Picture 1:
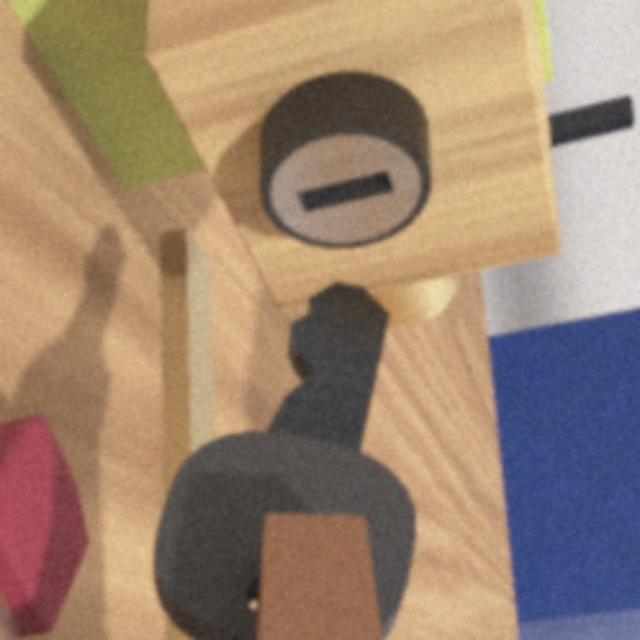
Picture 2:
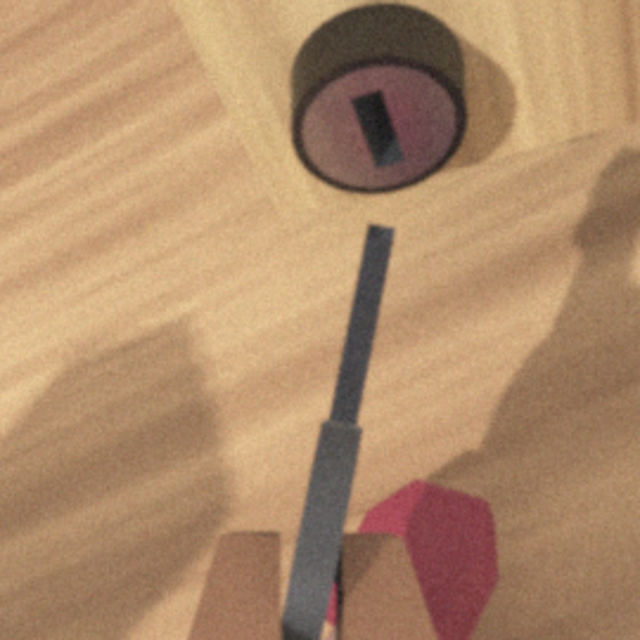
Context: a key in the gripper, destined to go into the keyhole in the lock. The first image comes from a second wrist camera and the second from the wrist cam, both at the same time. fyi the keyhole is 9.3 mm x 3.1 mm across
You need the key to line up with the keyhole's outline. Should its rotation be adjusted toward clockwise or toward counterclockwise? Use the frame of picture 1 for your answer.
It should be adjusted toward counterclockwise.

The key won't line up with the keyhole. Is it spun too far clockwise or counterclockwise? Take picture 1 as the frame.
It's spun 22° too far clockwise.

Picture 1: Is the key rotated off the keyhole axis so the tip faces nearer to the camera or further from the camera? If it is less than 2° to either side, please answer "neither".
Further

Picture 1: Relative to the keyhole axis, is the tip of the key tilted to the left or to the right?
Right

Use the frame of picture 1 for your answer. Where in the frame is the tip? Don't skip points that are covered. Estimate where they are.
(347, 294)

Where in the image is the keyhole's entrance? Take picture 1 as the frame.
(345, 191)

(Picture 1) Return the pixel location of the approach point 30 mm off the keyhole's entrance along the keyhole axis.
(352, 459)

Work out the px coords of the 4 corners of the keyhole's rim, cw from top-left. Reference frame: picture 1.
(295, 192), (387, 169), (394, 191), (304, 212)

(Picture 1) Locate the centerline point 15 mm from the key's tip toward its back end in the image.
(319, 408)

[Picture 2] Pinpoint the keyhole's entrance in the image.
(378, 130)

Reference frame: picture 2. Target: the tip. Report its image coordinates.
(380, 232)

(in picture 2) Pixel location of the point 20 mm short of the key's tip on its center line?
(340, 434)

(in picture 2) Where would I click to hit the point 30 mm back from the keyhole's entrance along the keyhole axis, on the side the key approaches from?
(389, 395)

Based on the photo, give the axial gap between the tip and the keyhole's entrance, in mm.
12.3

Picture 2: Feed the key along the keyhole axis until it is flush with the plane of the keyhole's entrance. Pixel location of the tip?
(376, 131)

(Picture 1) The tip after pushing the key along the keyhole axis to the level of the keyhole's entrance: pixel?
(344, 190)
